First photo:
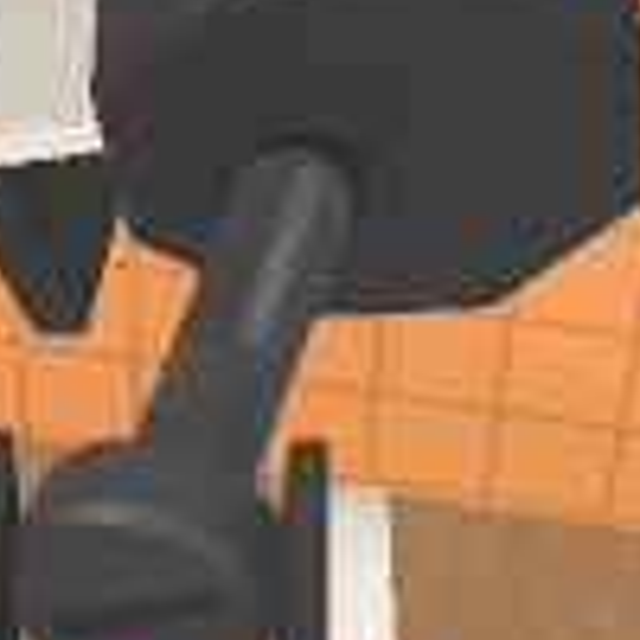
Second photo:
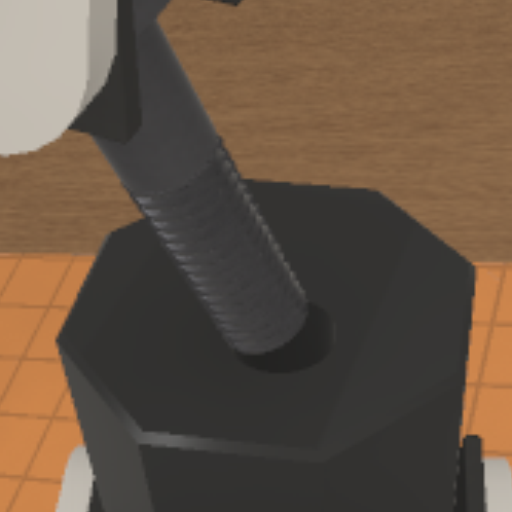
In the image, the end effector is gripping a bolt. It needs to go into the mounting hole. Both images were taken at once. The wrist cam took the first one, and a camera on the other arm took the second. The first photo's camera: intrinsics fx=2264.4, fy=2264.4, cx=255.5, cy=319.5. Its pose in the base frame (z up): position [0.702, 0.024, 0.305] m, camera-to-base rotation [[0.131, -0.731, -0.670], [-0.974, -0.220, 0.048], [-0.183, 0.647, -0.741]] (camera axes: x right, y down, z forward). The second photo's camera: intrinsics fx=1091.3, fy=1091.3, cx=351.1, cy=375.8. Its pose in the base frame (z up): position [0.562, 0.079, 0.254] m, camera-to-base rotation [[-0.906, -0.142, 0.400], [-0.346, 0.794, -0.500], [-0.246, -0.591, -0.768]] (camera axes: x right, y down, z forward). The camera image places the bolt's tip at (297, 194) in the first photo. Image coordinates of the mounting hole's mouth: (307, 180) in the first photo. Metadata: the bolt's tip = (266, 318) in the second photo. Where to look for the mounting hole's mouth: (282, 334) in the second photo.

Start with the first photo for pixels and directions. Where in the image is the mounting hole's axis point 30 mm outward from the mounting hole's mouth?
(307, 560)
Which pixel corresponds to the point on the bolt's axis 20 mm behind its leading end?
(223, 383)
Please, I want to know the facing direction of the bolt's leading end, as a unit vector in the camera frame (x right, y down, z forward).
[0.24, -0.61, 0.75]
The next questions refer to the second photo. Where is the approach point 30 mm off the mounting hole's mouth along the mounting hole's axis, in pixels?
(258, 14)
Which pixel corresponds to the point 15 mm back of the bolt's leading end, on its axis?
(195, 201)
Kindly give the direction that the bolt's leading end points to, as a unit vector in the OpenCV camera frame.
[0.29, 0.55, 0.79]
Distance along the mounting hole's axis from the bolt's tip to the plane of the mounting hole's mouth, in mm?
2.2 mm
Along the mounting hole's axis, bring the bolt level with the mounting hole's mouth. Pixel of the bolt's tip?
(267, 337)
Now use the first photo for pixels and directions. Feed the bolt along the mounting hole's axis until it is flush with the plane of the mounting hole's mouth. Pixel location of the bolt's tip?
(297, 169)
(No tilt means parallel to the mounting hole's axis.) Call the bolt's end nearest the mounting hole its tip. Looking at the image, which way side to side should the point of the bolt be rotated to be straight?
Left
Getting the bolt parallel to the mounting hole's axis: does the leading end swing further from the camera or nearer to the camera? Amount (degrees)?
14 degrees nearer
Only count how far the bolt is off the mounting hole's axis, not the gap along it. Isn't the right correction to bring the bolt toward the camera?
No
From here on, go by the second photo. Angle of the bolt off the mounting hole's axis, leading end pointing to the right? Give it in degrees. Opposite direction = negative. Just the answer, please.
17
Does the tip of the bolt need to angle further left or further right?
Further left
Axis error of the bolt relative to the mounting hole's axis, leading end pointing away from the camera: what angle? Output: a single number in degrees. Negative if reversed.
8
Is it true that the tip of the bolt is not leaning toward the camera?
Yes
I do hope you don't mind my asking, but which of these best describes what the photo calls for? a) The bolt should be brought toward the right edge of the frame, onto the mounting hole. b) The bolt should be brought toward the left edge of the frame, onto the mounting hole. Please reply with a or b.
a
